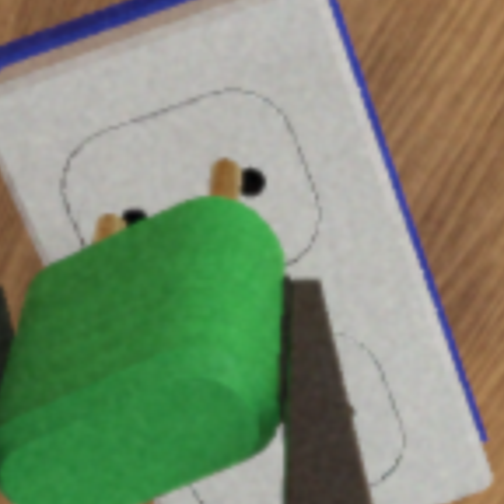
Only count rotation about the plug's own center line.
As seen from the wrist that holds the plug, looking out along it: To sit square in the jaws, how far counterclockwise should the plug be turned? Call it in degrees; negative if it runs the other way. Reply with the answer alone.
-26
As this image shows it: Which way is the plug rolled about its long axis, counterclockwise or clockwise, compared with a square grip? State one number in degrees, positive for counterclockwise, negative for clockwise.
26
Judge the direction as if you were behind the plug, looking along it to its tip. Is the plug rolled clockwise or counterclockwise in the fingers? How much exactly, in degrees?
26° counterclockwise
